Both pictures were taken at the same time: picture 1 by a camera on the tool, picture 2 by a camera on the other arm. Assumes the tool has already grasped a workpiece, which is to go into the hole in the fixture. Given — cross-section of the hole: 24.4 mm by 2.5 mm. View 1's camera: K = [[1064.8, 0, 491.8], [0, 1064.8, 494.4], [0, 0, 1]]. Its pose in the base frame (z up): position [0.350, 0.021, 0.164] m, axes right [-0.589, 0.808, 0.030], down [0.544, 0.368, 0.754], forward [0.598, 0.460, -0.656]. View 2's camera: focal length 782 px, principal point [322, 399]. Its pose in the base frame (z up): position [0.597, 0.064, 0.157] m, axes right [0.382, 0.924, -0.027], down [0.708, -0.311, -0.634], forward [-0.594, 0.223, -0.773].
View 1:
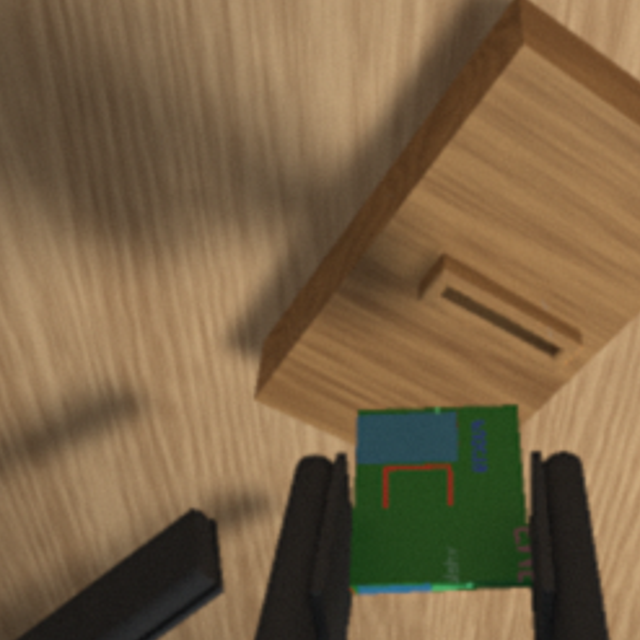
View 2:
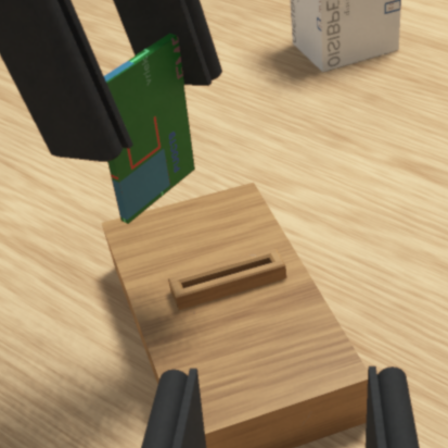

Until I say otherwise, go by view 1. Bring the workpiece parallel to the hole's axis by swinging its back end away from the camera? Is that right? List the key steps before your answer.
If it were straight, the workpiece would be seen about 44° from end-on
It's seen about 47° from end-on
Its back end leans 47 - 44 = 3° away from the camera, so its leading end points towards the camera
Final answer: No
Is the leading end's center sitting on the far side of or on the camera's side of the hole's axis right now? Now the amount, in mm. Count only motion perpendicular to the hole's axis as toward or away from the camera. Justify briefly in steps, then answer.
View 1: leading end at [437, 410], hole at [502, 325]
View 2: leading end at [159, 195], hole at [226, 270]
Let g be the gap along the axis, d the offset away from view 1's camera, and s the offset to the right in view 1
s ≈ -10.7 mm
In view 1 it looks 12.2 mm out along the axis: 0.64 g + 0.77 d + 0.03 s = 12.2
In view 2 it looks 18.9 mm out along the axis: 0.76 g - 0.43 d + 0.49 s = 18.9
Solving: g = 27.9 mm, d = -6.9 mm
Final answer: 6.9 mm to the camera's side
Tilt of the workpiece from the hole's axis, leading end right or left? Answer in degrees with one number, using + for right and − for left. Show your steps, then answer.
Leading end at [437, 410]
30 mm back along its center line: [441, 575]
If it were straight, that would be at [437, 570]
The difference has a component of 3.9 px right
At about 7.55 px/mm, that's 3.9 / 7.55 = 0.5 mm
Its back end leans asin(0.5 / 30) = 1° that way, so its leading end points left
Final answer: -1
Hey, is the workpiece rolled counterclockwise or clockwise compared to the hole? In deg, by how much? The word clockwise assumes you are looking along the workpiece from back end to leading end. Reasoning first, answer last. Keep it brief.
Across its leading end, its midline runs from [357, 413] to [517, 408]
Matched to the hole, that would run from [369, 379] to [501, 440]
So it's rolled about 36° counterclockwise
Final answer: 36 degrees counterclockwise
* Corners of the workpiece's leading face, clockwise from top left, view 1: [357, 408], [517, 403], [517, 413], [358, 418]
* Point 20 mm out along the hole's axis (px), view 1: [506, 406]
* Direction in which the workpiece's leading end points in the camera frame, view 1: [-0.05, -0.78, 0.63]
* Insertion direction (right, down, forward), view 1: [-0.03, -0.75, 0.66]
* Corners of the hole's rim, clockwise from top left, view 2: [180, 281], [269, 255], [272, 260], [182, 287]
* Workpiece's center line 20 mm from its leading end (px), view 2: [145, 114]
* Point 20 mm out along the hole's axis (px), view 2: [216, 207]
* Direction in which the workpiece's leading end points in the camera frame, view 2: [-0.01, 0.63, 0.78]
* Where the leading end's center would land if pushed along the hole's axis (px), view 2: [180, 286]
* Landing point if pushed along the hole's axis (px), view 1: [438, 294]
